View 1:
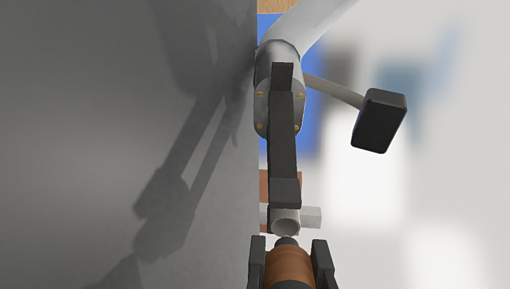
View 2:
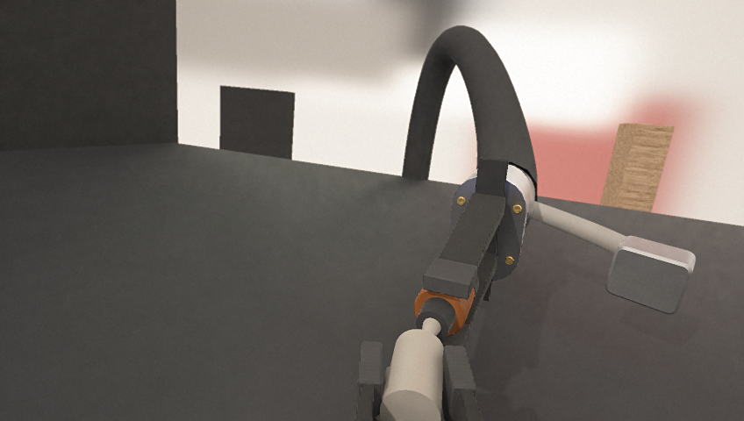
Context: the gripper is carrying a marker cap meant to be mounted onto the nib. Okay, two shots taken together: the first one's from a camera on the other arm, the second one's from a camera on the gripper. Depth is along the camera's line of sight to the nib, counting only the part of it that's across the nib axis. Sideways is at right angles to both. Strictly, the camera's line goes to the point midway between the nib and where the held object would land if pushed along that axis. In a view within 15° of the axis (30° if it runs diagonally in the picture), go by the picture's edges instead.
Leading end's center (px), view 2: x=419, y=350
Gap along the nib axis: 8.7 mm
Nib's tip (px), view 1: x=285, y=238
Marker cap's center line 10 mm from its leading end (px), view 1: x=284, y=214
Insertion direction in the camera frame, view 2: [0.40, -0.25, 0.88]
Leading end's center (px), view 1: x=285, y=227
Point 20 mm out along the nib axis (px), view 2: x=408, y=371
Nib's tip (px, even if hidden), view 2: x=426, y=336
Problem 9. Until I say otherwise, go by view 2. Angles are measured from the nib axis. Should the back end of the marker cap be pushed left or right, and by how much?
Left, 11°
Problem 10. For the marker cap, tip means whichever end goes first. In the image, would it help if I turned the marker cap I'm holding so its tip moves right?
Yes
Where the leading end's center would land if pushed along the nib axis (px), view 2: x=426, y=335
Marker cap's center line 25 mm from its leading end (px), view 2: x=411, y=407
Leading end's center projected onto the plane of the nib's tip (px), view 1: x=286, y=238
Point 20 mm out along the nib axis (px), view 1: x=284, y=215
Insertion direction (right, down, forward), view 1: [-0.06, 0.31, -0.95]
